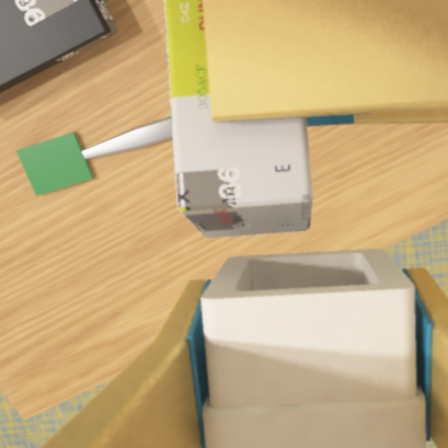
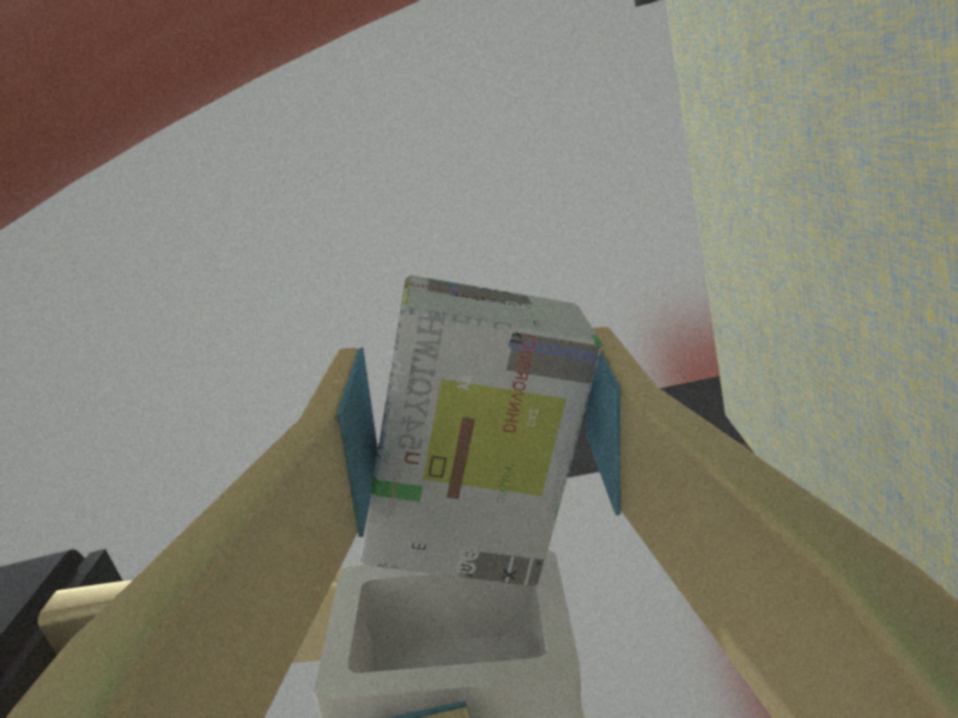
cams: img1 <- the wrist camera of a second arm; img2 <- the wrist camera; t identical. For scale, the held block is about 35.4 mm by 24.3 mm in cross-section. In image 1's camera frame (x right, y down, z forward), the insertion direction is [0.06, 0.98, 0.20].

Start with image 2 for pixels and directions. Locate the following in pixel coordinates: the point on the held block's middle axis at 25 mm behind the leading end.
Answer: (471, 434)
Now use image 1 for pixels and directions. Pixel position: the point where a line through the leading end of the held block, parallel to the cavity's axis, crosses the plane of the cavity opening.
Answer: (255, 271)
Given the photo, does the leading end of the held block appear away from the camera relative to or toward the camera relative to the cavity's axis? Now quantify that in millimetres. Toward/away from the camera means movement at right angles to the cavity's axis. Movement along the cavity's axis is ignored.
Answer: away, 1.7 mm
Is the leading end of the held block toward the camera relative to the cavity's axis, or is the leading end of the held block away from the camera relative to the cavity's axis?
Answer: away
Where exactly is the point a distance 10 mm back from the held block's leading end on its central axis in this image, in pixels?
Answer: (248, 173)
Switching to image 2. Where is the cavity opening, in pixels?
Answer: (447, 615)
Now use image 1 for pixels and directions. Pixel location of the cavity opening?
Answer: (306, 269)
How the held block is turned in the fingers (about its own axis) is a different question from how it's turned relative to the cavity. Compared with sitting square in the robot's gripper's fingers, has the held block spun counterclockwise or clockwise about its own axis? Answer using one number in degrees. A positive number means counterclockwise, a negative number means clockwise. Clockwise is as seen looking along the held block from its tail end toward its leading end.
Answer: 1
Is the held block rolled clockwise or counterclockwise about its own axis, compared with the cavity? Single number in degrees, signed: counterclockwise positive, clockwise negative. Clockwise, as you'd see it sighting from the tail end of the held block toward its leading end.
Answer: 1
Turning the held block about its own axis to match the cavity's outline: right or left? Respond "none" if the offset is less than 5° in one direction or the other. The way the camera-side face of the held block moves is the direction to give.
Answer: none
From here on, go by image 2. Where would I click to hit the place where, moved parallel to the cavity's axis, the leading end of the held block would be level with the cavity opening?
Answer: (453, 580)
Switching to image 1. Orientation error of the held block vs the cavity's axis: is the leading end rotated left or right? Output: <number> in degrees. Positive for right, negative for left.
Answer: 1
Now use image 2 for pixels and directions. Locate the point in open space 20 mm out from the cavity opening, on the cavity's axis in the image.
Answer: (437, 531)
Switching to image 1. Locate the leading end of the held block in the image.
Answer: (251, 222)
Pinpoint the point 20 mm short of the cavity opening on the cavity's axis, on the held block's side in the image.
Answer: (300, 170)
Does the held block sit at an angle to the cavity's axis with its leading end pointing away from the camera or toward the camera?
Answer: toward
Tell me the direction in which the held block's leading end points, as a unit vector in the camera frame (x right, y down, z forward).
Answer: [0.08, 1.00, -0.06]
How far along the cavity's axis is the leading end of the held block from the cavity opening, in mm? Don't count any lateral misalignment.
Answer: 10.1 mm
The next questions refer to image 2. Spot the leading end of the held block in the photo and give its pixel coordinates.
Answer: (449, 541)
